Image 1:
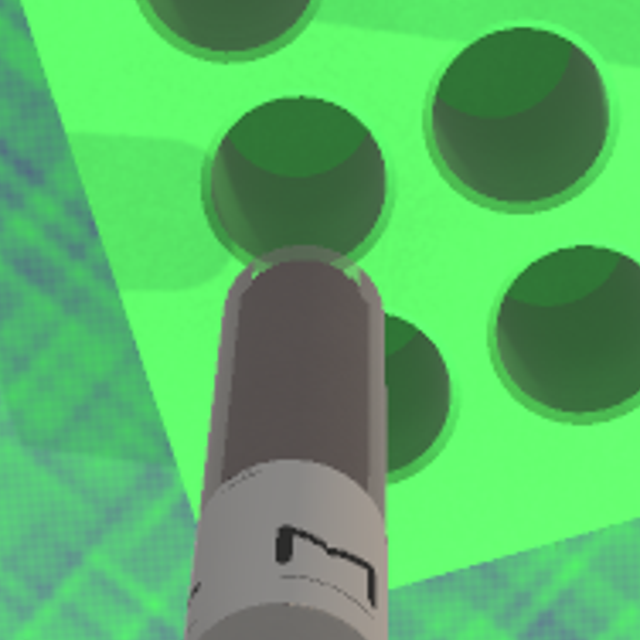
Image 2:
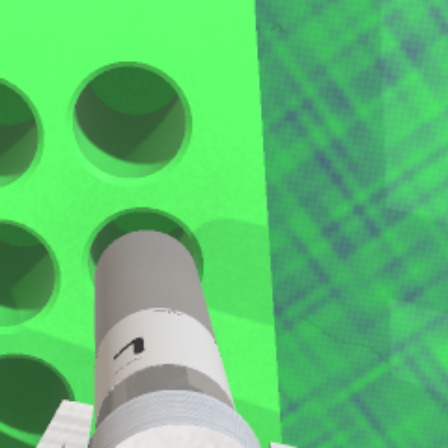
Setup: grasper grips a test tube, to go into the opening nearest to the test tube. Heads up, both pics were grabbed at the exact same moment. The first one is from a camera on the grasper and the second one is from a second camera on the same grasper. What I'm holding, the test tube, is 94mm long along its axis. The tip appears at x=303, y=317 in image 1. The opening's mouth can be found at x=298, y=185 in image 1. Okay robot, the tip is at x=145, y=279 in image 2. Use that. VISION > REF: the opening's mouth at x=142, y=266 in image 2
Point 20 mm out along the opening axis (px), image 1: x=299, y=234
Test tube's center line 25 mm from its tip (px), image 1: x=297, y=430
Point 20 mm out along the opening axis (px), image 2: x=139, y=310
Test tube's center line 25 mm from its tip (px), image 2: x=151, y=323
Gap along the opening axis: 24.8 mm
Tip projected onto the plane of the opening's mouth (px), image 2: x=148, y=227
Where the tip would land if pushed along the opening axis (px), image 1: x=302, y=250
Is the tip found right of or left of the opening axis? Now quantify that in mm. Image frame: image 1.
0.4 mm right
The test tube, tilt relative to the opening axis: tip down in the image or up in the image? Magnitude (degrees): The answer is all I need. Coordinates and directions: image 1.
7° up
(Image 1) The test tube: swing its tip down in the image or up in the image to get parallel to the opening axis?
Down
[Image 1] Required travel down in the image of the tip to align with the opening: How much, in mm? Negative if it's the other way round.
-6.5
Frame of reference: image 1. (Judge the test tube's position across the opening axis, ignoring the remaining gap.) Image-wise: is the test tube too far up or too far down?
Too far down
